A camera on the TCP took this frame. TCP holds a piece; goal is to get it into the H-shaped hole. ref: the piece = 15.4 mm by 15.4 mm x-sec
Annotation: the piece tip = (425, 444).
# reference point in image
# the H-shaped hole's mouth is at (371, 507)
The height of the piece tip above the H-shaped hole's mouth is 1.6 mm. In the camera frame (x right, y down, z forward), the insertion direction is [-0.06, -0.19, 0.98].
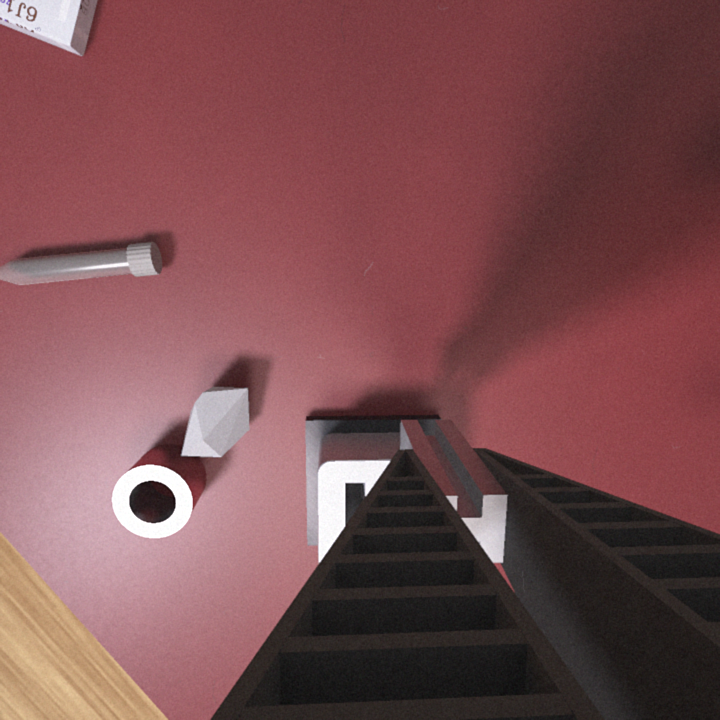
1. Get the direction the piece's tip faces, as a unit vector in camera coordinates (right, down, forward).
[-0.05, -0.19, 0.98]
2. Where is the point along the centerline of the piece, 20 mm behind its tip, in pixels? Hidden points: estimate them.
(438, 470)
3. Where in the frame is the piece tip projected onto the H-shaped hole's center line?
(372, 509)
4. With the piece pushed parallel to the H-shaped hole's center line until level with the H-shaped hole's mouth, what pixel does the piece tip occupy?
(424, 442)
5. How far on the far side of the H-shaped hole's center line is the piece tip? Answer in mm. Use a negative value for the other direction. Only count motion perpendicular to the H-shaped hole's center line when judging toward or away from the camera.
-15.6
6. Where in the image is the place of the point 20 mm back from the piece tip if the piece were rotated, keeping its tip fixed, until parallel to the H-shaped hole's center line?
(439, 470)
